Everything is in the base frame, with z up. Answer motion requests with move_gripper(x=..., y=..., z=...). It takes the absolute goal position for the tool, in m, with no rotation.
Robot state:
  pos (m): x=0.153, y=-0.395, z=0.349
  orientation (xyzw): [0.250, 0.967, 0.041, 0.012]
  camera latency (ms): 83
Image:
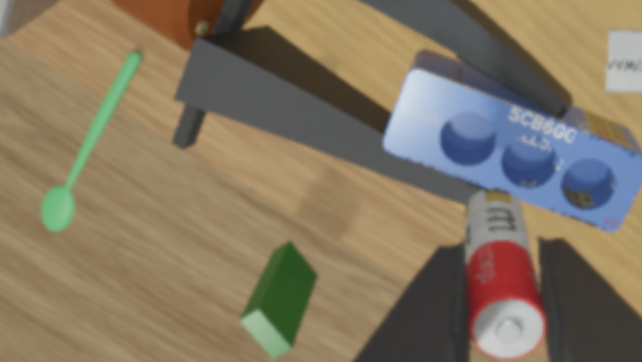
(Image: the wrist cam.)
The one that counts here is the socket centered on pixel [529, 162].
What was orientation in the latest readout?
[0.250, 0.967, 0.041, 0.012]
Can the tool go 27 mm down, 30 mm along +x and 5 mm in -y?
move_gripper(x=0.183, y=-0.400, z=0.322)
